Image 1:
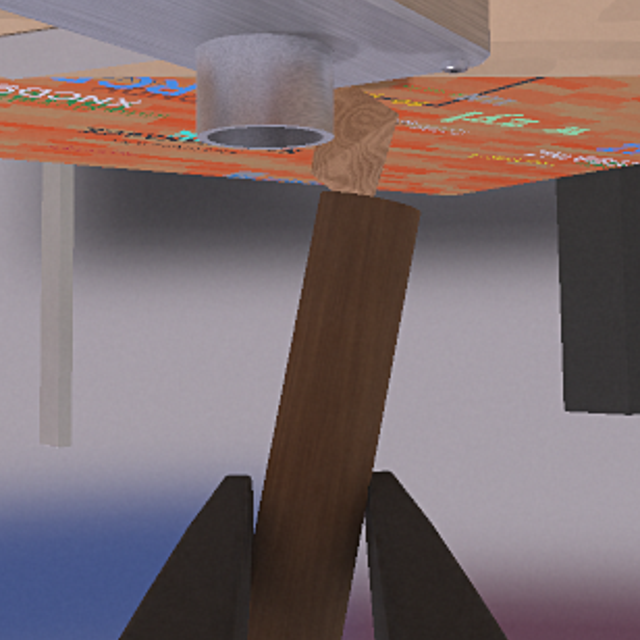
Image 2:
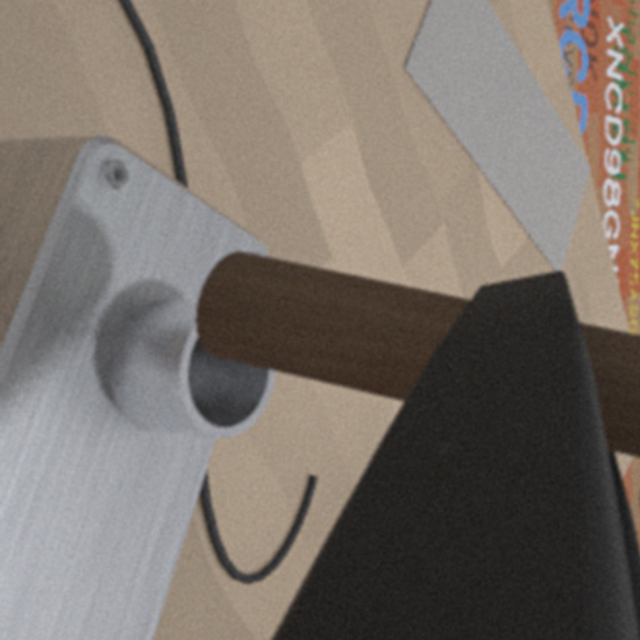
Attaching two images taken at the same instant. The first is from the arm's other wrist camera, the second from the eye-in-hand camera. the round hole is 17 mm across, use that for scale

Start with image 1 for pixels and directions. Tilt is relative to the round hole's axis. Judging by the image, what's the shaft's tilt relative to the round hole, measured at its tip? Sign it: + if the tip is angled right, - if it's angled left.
11.8°

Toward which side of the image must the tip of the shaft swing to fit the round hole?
Left
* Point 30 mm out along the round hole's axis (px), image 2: (404, 379)
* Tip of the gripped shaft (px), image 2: (231, 304)
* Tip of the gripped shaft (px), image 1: (370, 202)
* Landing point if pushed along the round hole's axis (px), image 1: (369, 131)
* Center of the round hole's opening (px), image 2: (230, 369)
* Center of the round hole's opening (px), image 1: (265, 137)
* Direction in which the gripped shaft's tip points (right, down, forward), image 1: [0.19, -0.98, 0.10]
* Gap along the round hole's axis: 10.3 mm
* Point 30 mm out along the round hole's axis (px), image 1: (267, 343)
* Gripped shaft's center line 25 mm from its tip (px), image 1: (337, 377)
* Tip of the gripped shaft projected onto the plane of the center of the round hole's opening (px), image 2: (171, 302)
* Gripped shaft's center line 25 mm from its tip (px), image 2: (397, 341)

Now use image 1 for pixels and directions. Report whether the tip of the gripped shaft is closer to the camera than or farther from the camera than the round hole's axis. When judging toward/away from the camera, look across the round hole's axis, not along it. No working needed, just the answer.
Closer

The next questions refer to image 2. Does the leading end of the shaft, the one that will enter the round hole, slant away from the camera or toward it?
toward

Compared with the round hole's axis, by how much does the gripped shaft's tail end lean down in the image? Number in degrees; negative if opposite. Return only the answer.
9.1

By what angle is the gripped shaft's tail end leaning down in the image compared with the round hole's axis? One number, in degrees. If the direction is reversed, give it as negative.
9.1
